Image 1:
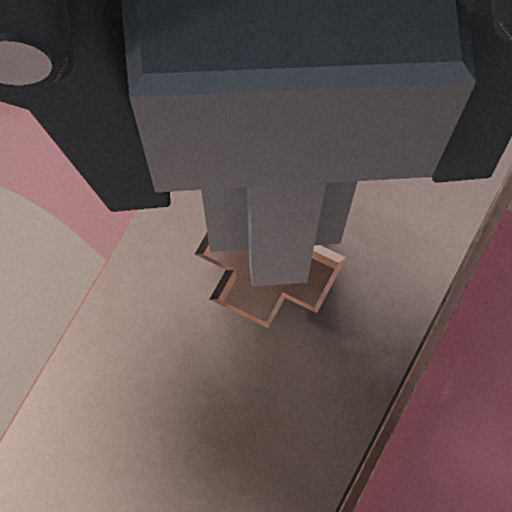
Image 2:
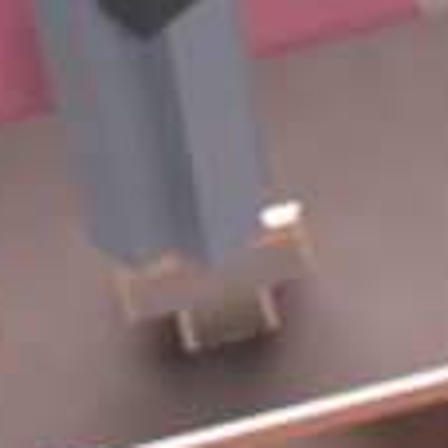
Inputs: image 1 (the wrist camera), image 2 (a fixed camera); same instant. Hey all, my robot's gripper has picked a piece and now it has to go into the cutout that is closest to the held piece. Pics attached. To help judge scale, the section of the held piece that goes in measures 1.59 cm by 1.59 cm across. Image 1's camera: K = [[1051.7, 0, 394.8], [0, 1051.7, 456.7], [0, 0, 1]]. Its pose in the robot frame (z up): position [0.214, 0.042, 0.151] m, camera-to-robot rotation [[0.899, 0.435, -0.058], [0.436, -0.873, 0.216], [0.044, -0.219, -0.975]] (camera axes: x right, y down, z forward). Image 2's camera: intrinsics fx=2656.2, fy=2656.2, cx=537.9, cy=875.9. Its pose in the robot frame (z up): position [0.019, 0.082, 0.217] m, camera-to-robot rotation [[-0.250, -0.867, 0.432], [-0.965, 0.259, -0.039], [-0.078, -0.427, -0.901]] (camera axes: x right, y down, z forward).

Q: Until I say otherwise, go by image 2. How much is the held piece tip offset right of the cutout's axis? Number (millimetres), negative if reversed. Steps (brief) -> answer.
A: Tip at [180, 215], cutout at [213, 263]
Gap along the axis ≈ 7.2 mm
Pushed straight in, it lands at [196, 266]
Its miss has a component of 17.1 px left
Scale that way ≈ 10.91 px/mm
Offset = 17.1 / 10.91 = 1.6 mm
Final answer: -1.6
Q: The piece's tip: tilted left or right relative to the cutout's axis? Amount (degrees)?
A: 5° left
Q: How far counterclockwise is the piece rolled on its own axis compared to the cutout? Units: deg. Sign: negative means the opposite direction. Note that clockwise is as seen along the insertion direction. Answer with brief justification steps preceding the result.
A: Across its tip, its midline runs from [117, 260] to [242, 172]
Matched to the cutout, that would run from [97, 232] to [263, 199]
So it's rolled about 33° counterclockwise
Final answer: 33
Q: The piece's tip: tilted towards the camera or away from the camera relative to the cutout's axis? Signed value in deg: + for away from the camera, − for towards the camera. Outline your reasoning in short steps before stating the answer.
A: Tip at [180, 215]
10 mm back along its center line: [163, 127]
If it were straight, that would be at [157, 140]
The difference has a component of 11.9 px away from the camera
At about 8.94 px/mm, that's 11.9 / 8.94 = 1.3 mm
Its top leans asin(1.3 / 10) = 7° that way, so its tip points towards the camera
Final answer: -7
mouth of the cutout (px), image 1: [270, 256]
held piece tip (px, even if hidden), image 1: [273, 222]
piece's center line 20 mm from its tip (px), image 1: [276, 161]
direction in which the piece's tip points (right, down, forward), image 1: [-0.13, 0.09, 0.99]
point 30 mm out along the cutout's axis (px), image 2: [144, 30]
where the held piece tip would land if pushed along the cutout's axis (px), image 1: [277, 246]
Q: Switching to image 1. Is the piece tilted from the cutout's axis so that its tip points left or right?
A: left
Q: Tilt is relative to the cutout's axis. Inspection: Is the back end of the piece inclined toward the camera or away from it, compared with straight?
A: The back end is inclined 8° toward the camera.
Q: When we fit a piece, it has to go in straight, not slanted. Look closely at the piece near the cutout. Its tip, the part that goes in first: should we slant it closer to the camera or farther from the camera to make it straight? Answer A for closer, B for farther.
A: A
